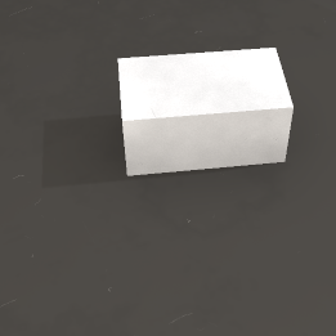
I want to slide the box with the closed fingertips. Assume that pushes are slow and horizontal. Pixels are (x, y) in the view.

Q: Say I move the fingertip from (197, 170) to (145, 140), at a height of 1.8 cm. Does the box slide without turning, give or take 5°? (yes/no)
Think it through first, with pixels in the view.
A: In the view, it goes mostly left.
The center of mass is at (202, 110). Projected to the push's height, it's at (202, 115).
The push's line passes below the center of mass.
Pushing left, below the center of mass, turns it clockwise.
Answer: no
